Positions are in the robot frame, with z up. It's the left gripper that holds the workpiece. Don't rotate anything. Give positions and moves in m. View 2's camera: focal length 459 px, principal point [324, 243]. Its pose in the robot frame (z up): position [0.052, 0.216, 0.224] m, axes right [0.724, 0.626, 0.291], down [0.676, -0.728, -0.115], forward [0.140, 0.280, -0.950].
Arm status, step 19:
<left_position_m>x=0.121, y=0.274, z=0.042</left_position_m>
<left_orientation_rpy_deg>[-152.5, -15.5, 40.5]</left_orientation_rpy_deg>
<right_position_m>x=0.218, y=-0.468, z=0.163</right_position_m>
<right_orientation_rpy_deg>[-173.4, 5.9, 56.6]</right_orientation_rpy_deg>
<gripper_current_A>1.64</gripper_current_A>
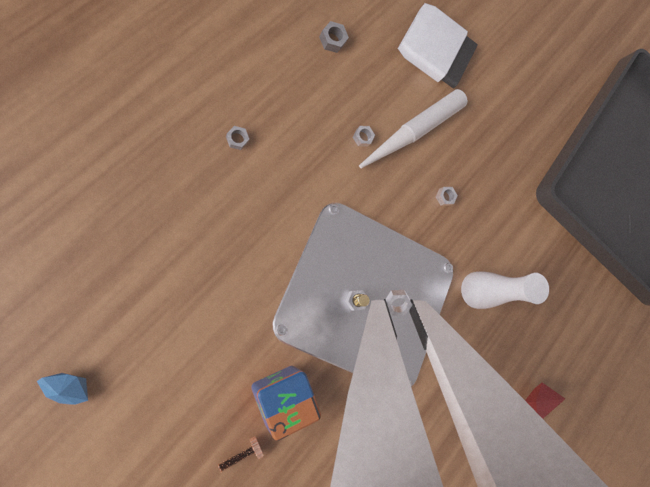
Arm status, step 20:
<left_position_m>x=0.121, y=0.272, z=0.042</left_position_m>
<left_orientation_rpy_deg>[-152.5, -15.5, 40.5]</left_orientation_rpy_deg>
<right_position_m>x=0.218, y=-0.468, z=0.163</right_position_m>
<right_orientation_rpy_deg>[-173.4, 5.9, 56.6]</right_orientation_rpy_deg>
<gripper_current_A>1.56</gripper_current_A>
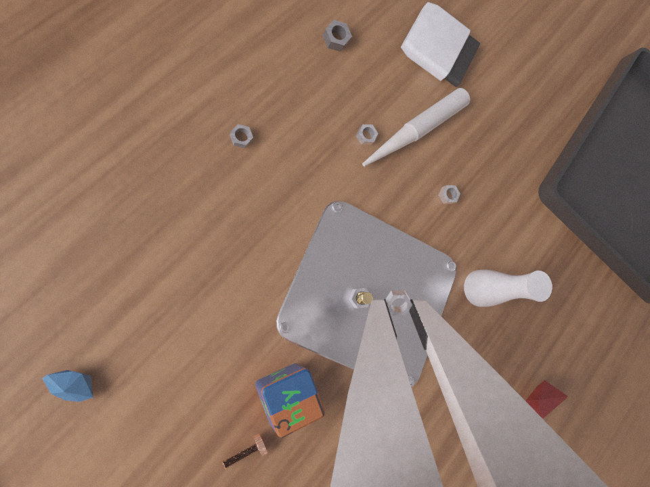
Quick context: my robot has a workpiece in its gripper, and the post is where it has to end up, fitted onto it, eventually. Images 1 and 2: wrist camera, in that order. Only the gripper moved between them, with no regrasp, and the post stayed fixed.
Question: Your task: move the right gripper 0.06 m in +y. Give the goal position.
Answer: x=0.218, y=-0.408, z=0.163

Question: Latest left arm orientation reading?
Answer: [-152.5, -15.5, 40.5]

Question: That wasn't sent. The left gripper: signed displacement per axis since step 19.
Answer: x=0.000, y=-0.002, z=0.000
